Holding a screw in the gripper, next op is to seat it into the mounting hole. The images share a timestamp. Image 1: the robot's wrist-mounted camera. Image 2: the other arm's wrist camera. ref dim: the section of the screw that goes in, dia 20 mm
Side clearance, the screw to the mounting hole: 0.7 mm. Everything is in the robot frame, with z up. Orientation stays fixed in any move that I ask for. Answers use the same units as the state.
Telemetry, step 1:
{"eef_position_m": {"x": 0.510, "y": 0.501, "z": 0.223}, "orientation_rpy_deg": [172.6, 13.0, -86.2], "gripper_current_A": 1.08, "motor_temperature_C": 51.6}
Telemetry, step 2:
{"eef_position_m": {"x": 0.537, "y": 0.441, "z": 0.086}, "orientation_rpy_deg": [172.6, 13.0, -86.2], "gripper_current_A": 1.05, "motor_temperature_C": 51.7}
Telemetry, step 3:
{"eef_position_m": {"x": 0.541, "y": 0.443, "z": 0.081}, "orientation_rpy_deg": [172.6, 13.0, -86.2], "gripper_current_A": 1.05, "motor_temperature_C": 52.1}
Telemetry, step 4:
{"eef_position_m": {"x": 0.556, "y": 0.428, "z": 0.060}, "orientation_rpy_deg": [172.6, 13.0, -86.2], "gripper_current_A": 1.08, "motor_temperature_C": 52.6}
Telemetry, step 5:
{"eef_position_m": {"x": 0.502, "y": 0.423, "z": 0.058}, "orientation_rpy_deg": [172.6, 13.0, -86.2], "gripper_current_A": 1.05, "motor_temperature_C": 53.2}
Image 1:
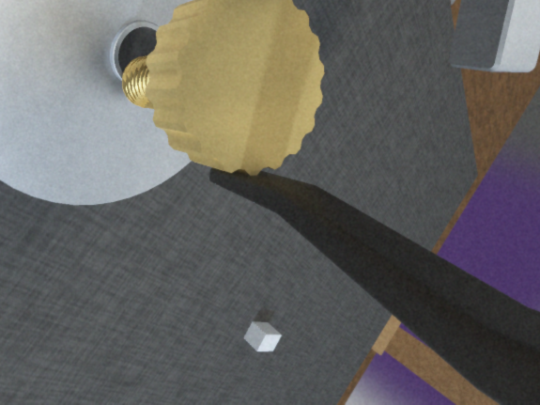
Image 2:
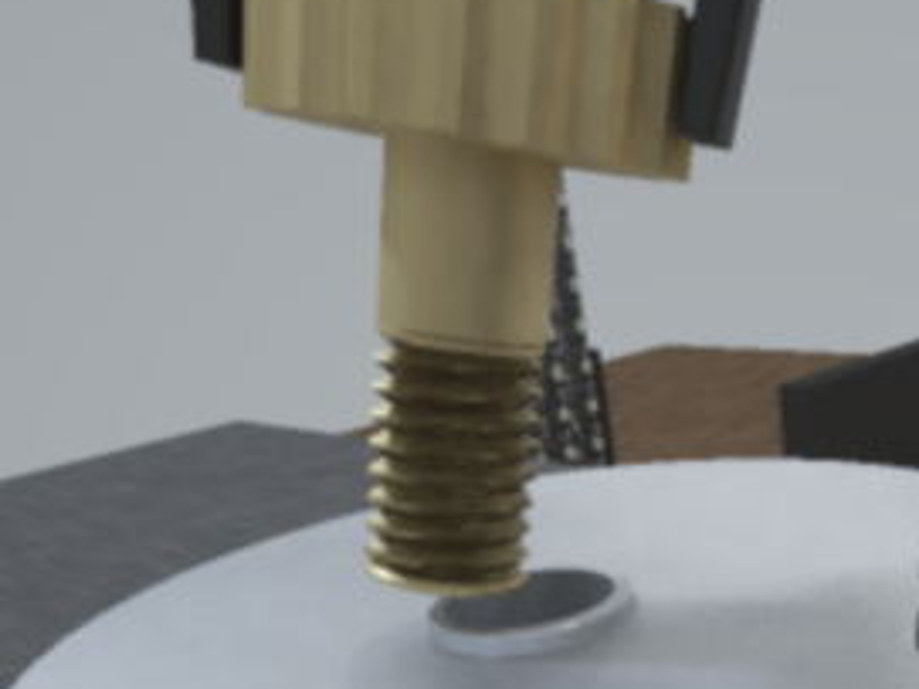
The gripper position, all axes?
{"x": 0.502, "y": 0.423, "z": 0.058}
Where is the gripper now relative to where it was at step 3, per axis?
{"x": -0.039, "y": -0.020, "z": -0.023}
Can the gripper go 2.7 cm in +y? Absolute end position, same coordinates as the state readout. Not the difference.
{"x": 0.502, "y": 0.450, "z": 0.058}
